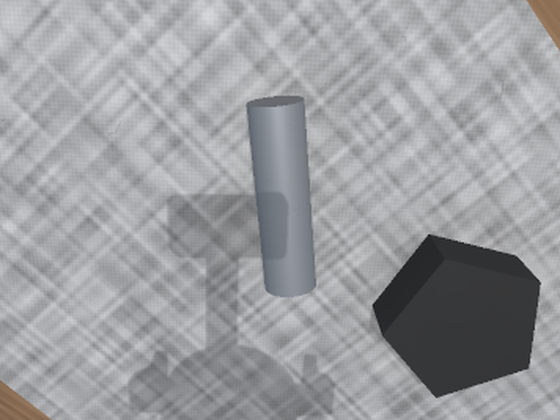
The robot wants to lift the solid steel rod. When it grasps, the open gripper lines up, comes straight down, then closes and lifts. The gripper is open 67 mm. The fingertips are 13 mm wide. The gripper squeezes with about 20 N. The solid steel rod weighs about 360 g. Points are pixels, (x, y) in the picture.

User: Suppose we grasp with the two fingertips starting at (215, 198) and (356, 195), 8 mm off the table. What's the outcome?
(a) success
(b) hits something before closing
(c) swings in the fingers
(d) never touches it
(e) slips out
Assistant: a
